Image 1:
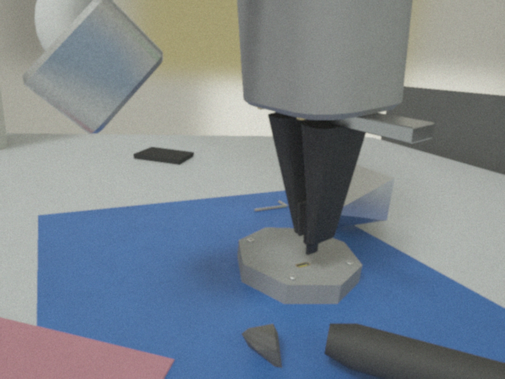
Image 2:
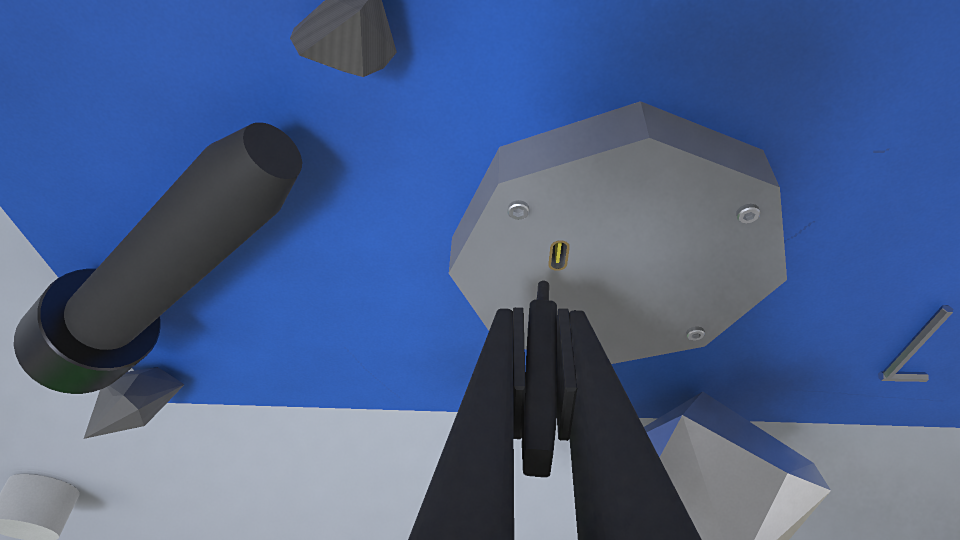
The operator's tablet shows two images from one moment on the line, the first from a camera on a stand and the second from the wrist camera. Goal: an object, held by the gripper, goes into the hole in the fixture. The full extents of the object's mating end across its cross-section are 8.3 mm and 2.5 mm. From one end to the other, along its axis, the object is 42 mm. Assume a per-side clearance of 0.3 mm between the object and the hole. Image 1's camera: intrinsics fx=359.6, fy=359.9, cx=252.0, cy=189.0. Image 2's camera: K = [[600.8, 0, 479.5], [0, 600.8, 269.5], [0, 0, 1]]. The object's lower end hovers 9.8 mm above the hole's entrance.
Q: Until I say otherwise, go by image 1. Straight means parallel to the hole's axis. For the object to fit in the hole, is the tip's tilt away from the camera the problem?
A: Yes

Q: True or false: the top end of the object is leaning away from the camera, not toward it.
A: False

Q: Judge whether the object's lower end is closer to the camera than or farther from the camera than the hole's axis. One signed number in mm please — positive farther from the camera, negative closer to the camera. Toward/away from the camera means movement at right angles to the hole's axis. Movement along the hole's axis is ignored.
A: -2

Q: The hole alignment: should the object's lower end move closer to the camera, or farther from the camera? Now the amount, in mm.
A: Farther, 2 mm
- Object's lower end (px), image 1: (311, 252)
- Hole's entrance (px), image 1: (302, 264)
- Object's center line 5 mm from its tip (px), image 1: (312, 245)
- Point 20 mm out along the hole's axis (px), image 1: (307, 234)
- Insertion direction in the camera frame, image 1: [-0.08, 0.95, 0.31]
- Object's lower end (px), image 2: (542, 293)
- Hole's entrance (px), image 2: (558, 255)
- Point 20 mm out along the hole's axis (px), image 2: (563, 326)
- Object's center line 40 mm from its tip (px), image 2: (538, 453)
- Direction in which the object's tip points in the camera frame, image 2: [0.10, -0.66, 0.74]
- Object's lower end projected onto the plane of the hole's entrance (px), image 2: (541, 261)
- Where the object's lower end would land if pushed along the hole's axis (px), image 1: (309, 267)

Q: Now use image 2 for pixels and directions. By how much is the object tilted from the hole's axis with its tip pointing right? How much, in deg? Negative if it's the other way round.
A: 3

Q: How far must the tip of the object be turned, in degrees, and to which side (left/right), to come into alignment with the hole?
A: 3 degrees, left
